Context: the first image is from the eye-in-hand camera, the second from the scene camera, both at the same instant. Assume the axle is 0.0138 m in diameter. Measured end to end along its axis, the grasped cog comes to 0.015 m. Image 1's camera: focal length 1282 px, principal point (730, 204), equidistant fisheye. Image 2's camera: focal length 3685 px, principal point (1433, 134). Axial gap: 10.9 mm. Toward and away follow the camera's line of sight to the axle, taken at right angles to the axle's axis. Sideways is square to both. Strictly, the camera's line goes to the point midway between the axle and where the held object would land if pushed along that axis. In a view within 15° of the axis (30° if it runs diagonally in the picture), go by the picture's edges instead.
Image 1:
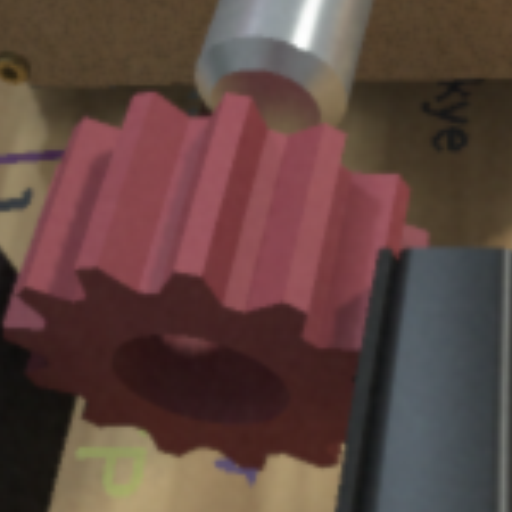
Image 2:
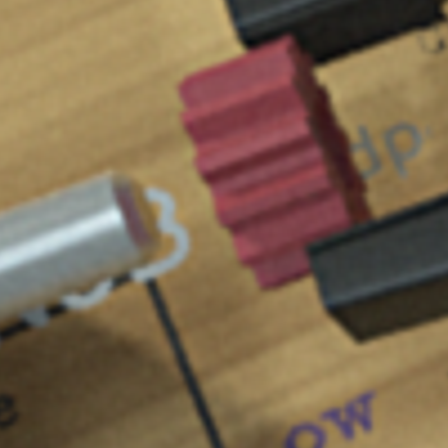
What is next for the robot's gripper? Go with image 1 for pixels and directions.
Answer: Move the grasped cog 0.8 mm toward the viewer. Then guide it straight on.
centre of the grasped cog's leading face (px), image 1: (240, 217)
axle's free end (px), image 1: (265, 107)
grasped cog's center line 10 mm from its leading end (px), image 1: (213, 323)
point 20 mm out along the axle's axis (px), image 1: (212, 307)
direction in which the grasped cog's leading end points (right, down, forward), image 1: [0.00, -0.81, 0.59]
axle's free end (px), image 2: (146, 211)
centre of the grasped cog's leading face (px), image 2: (226, 184)
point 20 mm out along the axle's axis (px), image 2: (288, 158)
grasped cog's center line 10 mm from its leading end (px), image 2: (296, 158)
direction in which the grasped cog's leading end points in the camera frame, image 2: [-0.93, 0.36, -0.12]
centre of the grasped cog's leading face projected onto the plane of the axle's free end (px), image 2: (148, 213)
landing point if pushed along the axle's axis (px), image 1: (268, 114)
